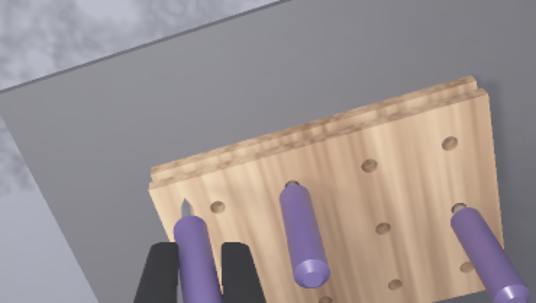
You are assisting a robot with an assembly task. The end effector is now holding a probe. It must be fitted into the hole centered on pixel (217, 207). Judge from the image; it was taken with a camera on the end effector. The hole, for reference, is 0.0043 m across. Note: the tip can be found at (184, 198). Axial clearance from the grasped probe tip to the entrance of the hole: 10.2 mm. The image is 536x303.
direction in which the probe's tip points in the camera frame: [-0.11, -0.54, 0.84]
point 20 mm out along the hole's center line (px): (219, 248)
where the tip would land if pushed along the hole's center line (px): (185, 179)
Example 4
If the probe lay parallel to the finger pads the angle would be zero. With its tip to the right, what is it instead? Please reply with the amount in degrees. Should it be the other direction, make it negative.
-6
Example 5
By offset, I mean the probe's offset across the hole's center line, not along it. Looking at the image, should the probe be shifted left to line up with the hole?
No
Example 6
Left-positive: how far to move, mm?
-9.0 mm
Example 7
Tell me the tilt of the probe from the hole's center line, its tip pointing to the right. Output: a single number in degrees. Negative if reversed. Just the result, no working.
-6
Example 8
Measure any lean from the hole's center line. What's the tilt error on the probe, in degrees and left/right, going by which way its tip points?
6° left
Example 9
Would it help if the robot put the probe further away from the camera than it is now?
Yes
